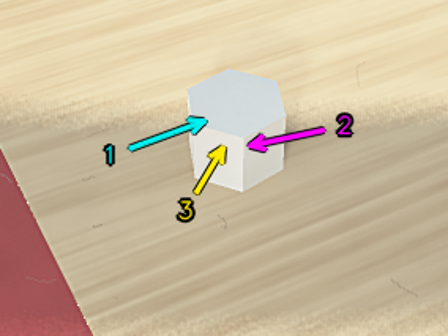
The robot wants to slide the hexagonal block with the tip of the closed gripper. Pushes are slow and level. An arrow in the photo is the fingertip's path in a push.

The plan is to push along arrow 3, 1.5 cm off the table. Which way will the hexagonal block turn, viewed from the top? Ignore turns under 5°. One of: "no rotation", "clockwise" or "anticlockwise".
no rotation
